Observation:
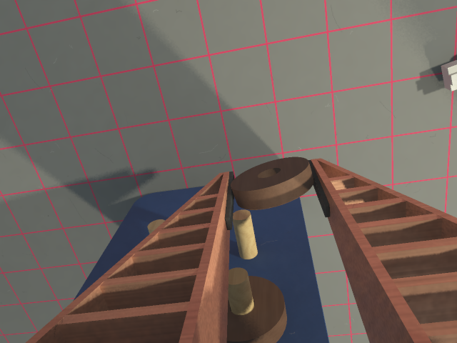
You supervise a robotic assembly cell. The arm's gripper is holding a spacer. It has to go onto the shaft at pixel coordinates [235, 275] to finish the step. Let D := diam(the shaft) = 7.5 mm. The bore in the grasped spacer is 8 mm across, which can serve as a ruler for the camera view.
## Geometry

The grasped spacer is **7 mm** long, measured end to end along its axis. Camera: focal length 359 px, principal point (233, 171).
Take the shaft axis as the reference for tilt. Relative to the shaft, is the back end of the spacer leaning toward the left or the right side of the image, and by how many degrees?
Toward the left side, 8 degrees
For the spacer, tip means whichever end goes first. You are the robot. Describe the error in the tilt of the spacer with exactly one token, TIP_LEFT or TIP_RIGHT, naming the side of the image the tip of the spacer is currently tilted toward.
TIP_RIGHT
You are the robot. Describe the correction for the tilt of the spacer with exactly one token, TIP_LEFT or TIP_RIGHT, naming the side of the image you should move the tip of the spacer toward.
TIP_LEFT
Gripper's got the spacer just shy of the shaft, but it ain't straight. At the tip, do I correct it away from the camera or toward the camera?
Away
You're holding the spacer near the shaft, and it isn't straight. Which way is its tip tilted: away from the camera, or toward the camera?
toward
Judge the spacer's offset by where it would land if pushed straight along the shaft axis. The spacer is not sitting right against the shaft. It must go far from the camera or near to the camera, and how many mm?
Near to the camera, by 20.4 mm.
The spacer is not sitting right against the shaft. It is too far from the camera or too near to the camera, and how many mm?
Too far from the camera, by 20.4 mm.
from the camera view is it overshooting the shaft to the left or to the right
to the right
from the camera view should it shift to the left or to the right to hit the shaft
to the left
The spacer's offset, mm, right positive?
17.0 mm
